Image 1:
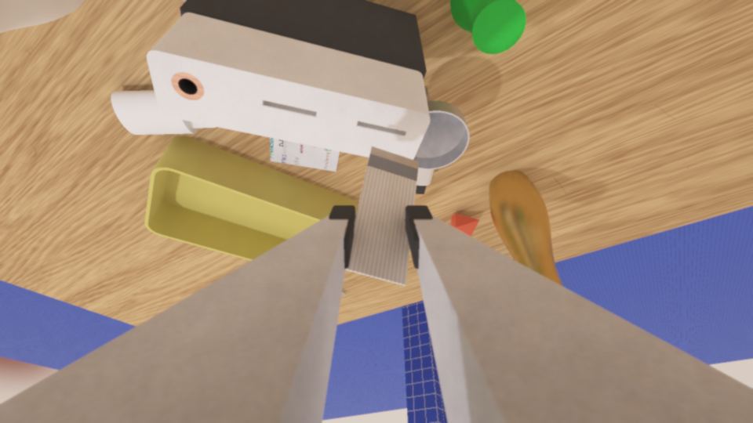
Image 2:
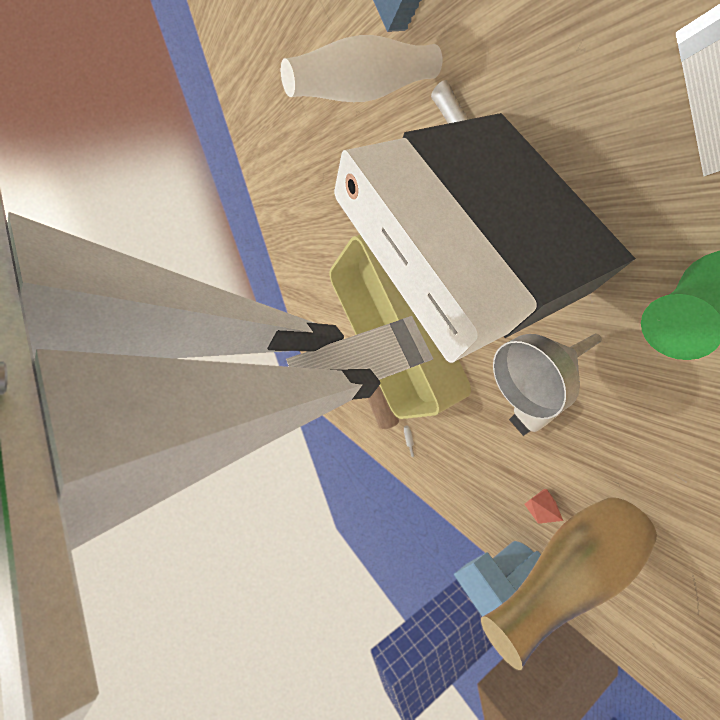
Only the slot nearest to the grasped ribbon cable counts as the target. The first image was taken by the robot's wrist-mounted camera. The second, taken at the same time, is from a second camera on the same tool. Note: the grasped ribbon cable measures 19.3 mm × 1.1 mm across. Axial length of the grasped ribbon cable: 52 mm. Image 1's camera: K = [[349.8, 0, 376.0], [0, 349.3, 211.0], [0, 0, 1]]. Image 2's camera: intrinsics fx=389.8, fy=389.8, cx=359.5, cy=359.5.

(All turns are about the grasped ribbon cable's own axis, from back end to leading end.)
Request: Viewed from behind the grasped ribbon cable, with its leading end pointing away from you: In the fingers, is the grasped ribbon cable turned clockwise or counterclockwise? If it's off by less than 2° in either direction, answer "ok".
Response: Clockwise
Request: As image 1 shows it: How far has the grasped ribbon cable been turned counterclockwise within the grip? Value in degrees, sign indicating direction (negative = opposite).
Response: -17
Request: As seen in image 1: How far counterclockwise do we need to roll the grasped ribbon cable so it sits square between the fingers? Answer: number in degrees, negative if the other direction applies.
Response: 17
